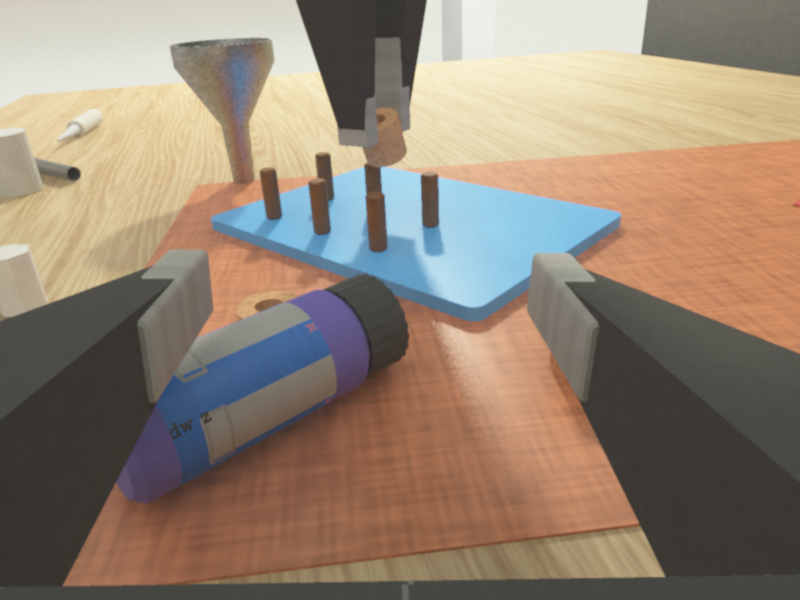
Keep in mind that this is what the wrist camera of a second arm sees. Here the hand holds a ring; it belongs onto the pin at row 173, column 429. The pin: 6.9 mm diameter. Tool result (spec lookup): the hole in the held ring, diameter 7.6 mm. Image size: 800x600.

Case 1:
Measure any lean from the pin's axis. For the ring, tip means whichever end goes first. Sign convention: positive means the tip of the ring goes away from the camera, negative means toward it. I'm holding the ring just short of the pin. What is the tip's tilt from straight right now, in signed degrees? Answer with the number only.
18
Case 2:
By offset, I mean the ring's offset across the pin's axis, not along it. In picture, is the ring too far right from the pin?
No
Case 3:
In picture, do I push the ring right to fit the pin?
Yes
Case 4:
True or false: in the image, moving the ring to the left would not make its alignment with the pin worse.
False
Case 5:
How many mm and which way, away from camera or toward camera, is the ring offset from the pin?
18.7 mm away from the camera.
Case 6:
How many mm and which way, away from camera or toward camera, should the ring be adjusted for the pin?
18.7 mm toward the camera.
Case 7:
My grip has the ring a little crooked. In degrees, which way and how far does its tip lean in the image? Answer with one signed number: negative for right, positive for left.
-11°
